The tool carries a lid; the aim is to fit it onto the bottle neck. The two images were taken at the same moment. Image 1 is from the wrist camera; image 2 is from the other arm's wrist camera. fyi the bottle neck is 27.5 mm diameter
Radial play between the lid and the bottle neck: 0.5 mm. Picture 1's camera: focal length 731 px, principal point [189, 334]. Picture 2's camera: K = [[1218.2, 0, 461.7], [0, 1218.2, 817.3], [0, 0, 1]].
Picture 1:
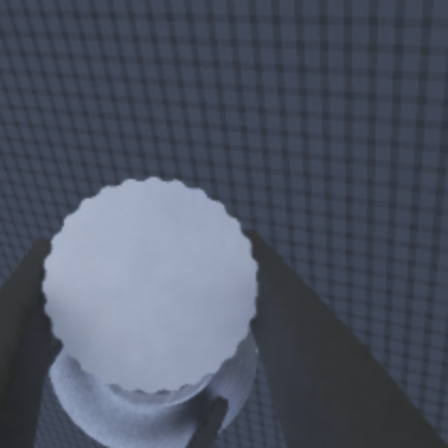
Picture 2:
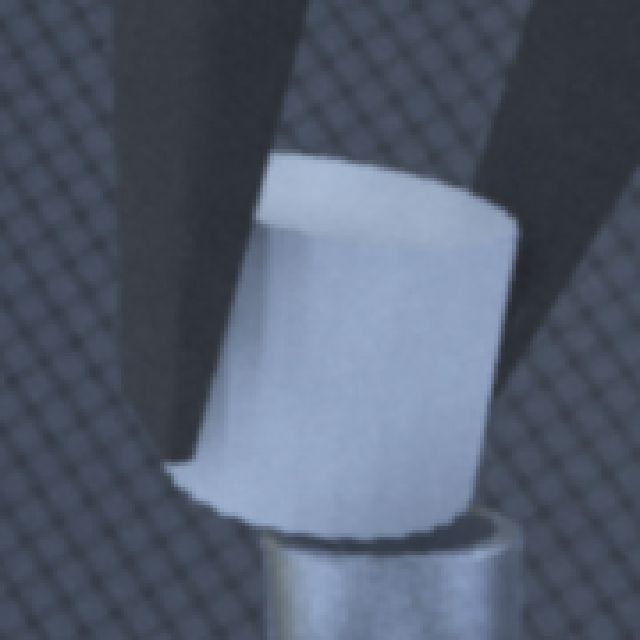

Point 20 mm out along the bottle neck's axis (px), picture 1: [157, 328]
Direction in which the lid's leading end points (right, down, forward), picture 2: [-0.16, 0.78, 0.61]
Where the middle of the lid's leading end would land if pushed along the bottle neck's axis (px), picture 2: [322, 508]
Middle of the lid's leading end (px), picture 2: [320, 469]
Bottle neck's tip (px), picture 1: [155, 338]
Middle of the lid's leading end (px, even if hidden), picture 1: [147, 274]
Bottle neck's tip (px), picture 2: [392, 527]
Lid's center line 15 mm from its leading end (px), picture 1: [149, 281]
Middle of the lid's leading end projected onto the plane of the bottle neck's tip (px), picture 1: [147, 278]
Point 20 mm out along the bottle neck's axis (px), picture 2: [387, 324]

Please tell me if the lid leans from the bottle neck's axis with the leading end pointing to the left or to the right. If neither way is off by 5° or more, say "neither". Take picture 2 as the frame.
Left
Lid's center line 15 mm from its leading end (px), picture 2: [333, 331]
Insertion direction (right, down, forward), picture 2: [0.00, 0.89, 0.46]

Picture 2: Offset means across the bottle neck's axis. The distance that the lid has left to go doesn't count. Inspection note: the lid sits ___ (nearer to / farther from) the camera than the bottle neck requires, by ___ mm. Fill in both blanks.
Farther from, 9.6 mm

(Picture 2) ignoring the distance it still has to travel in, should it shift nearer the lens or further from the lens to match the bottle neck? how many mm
nearer the lens, 9.6 mm

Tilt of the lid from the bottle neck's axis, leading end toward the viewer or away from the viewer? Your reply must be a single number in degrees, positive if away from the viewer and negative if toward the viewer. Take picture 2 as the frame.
11
